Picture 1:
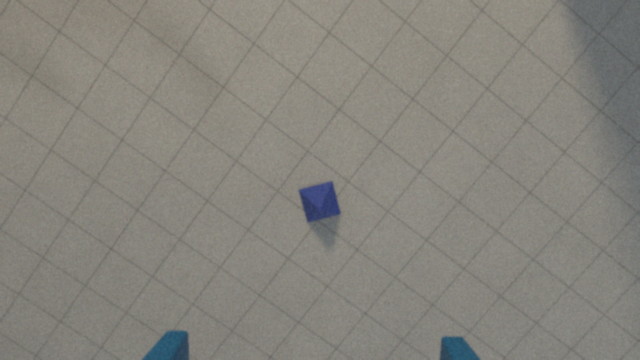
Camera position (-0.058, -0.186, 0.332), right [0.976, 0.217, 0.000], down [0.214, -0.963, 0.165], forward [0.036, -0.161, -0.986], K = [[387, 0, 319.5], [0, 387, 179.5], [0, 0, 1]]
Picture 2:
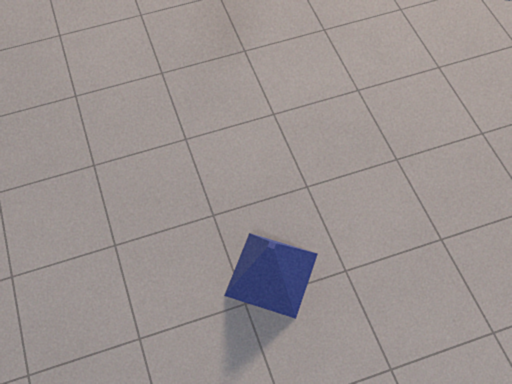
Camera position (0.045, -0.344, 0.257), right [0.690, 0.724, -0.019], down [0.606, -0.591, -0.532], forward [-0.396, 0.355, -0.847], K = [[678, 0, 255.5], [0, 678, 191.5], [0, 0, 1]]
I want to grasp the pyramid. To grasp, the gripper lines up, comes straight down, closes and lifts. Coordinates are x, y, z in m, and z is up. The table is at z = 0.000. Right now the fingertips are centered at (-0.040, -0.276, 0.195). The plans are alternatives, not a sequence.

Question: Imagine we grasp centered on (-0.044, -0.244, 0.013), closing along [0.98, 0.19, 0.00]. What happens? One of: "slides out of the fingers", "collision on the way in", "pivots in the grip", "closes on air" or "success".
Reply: slides out of the fingers

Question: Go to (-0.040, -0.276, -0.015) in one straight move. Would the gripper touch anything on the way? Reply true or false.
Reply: true
